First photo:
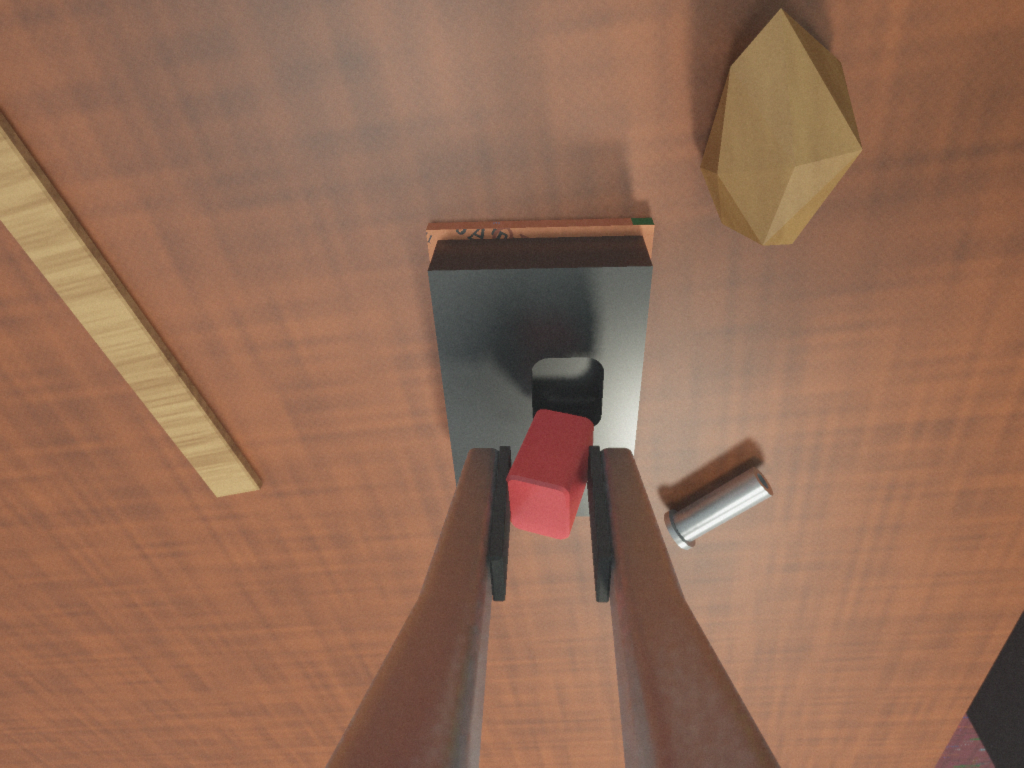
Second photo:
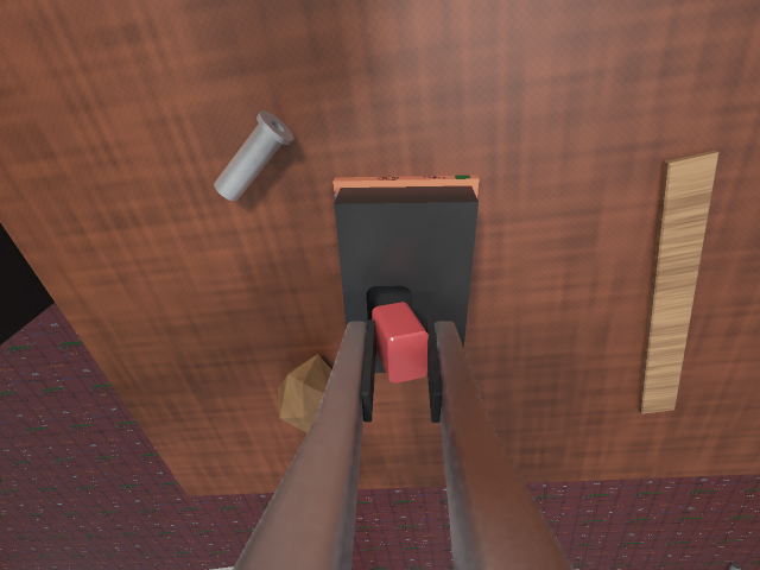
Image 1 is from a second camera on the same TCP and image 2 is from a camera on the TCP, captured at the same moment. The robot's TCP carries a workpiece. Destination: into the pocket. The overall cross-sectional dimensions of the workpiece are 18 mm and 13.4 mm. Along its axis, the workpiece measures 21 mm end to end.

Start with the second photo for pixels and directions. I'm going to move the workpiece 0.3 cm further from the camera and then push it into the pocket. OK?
Not yet. Tilt the workpiece's rear end 17° to the left and 7° further from the camera, pivoting on its leading end. Then make that move, and guide it straight in.
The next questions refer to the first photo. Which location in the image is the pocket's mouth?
(567, 395)
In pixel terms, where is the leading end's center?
(565, 439)
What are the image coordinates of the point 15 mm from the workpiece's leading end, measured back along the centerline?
(546, 488)
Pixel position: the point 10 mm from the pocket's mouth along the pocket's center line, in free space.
(568, 421)
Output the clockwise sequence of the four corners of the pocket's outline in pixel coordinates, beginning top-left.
(530, 358), (605, 357), (600, 429), (532, 429)
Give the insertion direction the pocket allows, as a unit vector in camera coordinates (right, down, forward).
[0.03, -0.60, 0.80]
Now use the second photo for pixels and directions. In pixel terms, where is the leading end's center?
(390, 325)
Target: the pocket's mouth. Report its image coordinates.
(389, 309)
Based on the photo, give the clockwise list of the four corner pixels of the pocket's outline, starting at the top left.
(365, 285), (411, 285), (411, 331), (368, 331)
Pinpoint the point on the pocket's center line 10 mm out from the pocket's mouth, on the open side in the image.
(388, 325)
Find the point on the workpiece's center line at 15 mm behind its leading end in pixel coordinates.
(403, 348)
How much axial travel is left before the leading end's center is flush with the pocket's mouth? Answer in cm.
1.3 cm
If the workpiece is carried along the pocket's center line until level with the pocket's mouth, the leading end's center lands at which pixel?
(391, 304)
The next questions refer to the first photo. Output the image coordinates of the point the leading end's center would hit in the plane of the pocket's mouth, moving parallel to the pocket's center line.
(563, 403)
